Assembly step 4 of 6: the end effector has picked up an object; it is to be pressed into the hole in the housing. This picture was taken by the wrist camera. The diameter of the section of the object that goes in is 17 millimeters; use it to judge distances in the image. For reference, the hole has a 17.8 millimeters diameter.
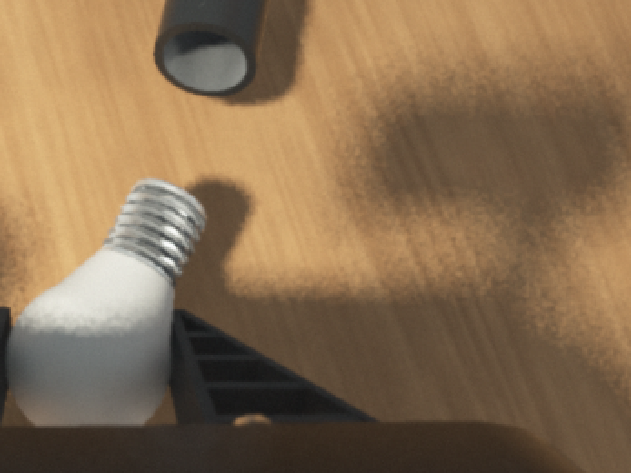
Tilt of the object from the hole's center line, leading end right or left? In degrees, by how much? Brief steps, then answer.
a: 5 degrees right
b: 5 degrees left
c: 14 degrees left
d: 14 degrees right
Leading end at [170, 203]
30 mm back along its center line: [104, 333]
If it were straight, that would be at [140, 345]
The difference has a component of 37.4 px left
At about 5.25 px/mm, that's 37.4 / 5.25 = 7.1 mm
Its rear end leans asin(7.1 / 30) = 14° that way, so its leading end points right
Final answer: d
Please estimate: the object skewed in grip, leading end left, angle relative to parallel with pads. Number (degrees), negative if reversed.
-26
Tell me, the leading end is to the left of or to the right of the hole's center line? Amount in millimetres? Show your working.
Leading end at [170, 203], hole at [204, 62]
Gap along the axis ≈ 31.6 mm
Pushed straight in, it lands at [200, 67]
Its miss has a component of 3.1 px left
Scale that way ≈ 4.76 px/mm
Offset = 3.1 / 4.76 = 0.7 mm
Final answer: 0.7 mm left
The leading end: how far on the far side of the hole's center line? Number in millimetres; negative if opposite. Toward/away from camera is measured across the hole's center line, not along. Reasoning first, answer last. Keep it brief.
Leading end at [170, 203], hole at [204, 62]
Gap along the axis ≈ 31.6 mm
Pushed straight in, it lands at [200, 67]
Its miss has a component of 5.9 px to the far side
Scale that way ≈ 3.26 px/mm
Offset = 5.9 / 3.26 = 1.8 mm
Final answer: 1.8
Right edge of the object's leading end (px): [205, 219]
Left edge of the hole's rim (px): [163, 53]
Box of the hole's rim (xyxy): [162, 30, 246, 91]
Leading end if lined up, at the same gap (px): [174, 199]
